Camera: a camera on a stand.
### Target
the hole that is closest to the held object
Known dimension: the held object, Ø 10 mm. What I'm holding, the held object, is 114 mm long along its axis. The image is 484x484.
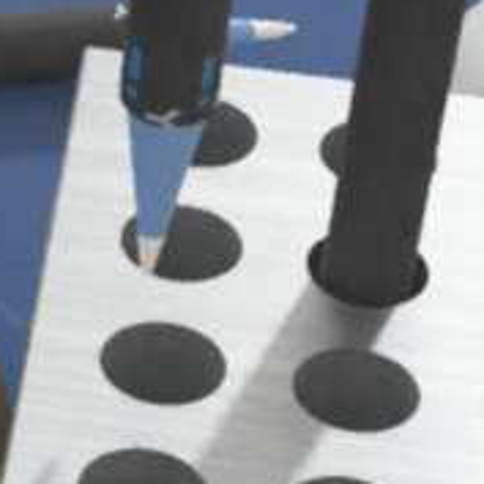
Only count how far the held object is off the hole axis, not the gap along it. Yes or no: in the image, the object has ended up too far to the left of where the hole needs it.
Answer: Yes

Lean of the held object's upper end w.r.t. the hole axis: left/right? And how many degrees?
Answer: 0°

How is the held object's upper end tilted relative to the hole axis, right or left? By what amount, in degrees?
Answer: 0°

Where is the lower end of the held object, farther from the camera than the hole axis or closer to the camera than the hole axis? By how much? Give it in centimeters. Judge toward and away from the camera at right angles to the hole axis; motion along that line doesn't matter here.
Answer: 0.30 cm farther

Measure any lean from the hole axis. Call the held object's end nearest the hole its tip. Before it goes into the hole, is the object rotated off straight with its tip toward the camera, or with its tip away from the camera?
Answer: It's rotated with its tip away from the camera.

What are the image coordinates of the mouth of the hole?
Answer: (162, 363)

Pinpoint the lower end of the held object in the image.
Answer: (146, 272)

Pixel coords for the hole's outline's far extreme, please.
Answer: (168, 322)

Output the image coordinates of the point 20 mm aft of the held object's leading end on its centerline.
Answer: (164, 125)

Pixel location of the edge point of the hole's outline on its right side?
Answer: (227, 371)

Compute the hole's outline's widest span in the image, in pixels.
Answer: 129

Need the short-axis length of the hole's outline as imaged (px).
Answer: 83

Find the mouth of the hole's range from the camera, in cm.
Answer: 38.4 cm

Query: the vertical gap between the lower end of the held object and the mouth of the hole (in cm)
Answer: 0.94

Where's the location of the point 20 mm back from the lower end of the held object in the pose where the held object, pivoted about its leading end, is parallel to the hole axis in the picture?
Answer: (166, 118)

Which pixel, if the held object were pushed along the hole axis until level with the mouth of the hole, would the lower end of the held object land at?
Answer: (137, 341)
